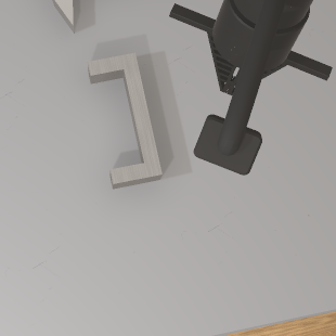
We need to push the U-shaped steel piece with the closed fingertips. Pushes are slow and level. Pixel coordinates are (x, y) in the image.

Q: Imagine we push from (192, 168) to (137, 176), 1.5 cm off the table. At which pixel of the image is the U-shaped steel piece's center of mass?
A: (132, 119)

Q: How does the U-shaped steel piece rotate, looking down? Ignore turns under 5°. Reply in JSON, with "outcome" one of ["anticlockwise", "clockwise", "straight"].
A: {"outcome": "clockwise"}
